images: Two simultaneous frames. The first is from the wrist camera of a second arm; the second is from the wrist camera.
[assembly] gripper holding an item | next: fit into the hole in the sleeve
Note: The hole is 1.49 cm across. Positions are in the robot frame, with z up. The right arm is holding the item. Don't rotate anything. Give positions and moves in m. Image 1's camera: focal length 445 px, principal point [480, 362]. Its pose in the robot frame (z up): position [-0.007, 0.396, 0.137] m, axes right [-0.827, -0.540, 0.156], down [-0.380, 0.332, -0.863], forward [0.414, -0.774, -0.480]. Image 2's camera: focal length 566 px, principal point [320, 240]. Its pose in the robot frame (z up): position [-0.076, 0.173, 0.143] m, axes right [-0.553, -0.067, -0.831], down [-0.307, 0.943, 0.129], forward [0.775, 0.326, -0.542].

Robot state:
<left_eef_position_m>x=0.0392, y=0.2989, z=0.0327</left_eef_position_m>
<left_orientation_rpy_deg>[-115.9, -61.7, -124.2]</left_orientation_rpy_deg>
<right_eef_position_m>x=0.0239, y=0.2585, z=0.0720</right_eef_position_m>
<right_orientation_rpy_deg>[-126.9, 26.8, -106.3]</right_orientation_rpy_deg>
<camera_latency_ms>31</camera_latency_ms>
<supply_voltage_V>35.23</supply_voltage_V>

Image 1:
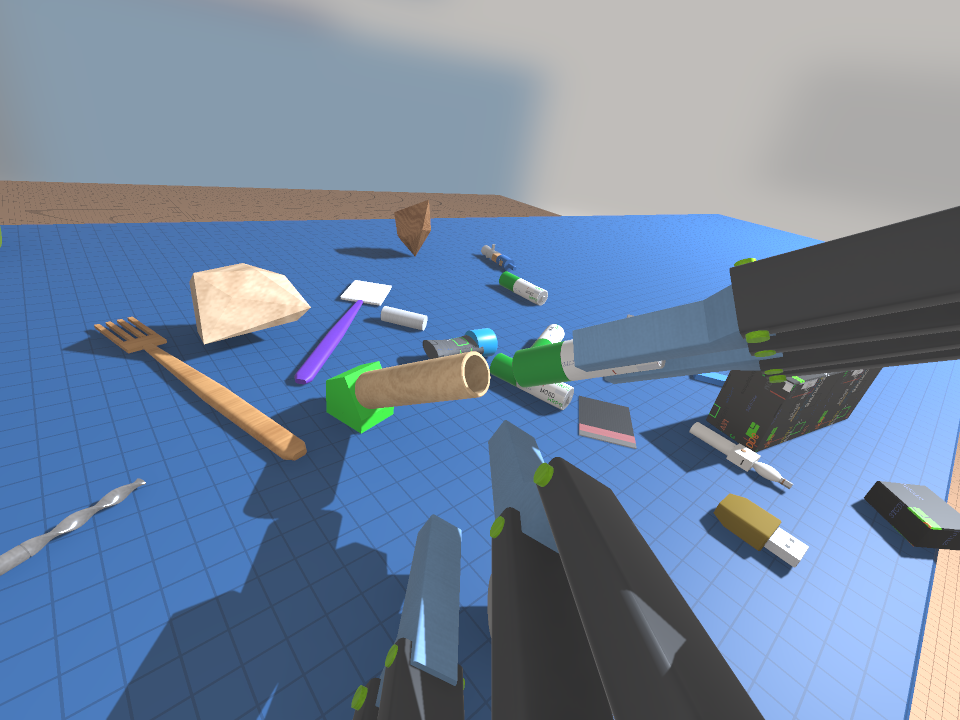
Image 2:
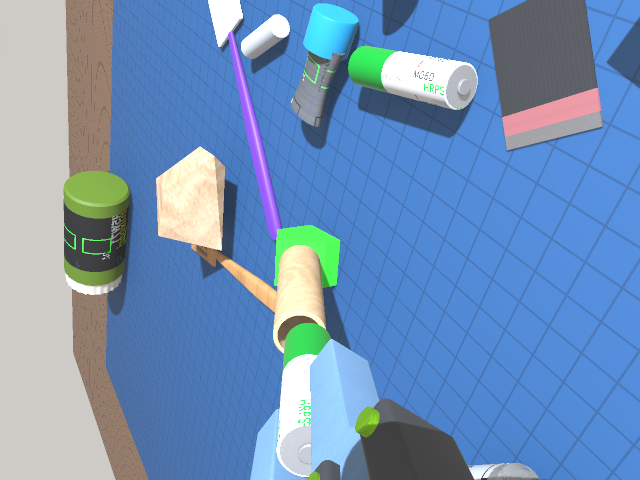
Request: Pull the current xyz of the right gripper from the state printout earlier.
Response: x=0.0239, y=0.2585, z=0.0720

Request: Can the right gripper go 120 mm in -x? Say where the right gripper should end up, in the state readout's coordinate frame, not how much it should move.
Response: x=-0.0961, y=0.2585, z=0.0720

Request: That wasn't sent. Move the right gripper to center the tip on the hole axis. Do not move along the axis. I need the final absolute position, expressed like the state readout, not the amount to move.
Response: x=0.0251, y=0.2648, z=0.0739
